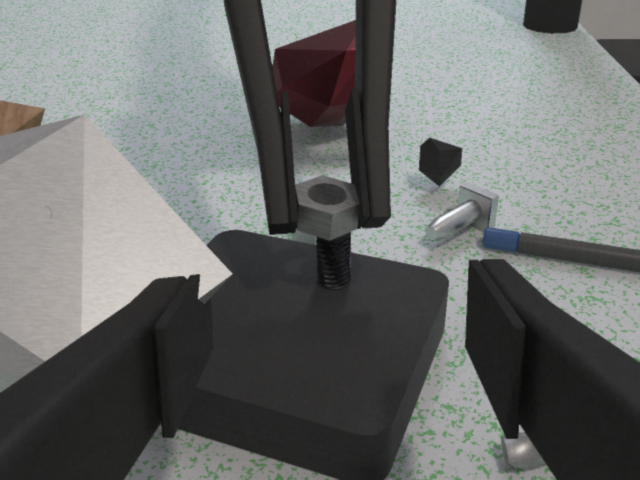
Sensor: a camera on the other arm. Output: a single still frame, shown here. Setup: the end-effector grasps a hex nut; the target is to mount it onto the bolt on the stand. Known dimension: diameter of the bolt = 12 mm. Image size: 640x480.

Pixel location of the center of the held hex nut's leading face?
(324, 220)
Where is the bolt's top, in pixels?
(333, 231)
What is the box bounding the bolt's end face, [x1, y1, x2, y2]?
[316, 222, 350, 240]
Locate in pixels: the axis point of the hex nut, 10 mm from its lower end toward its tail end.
(327, 194)
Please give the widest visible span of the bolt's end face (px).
35 px
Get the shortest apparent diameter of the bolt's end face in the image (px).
18 px
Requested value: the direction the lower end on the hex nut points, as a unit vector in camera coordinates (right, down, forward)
[-0.08, 0.80, 0.60]
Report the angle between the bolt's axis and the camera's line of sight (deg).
58°
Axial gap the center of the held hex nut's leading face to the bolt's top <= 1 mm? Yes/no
No
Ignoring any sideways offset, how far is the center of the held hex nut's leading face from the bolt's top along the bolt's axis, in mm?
5.4 mm
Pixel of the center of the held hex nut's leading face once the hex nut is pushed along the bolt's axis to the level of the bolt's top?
(324, 234)
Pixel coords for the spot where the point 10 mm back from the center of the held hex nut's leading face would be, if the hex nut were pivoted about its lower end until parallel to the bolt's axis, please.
(324, 193)
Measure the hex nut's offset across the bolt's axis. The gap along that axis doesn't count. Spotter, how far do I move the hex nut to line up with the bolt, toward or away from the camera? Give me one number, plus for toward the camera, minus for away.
-2.0 mm
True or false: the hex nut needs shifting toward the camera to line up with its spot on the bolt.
False
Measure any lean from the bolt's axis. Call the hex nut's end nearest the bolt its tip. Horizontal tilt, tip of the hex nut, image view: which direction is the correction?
Right
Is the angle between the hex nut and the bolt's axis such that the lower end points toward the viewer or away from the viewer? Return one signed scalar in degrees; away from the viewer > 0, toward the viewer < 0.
5
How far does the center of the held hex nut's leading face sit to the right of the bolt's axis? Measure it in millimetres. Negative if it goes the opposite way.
-2.8
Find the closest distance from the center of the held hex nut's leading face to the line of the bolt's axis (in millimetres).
3.5 mm
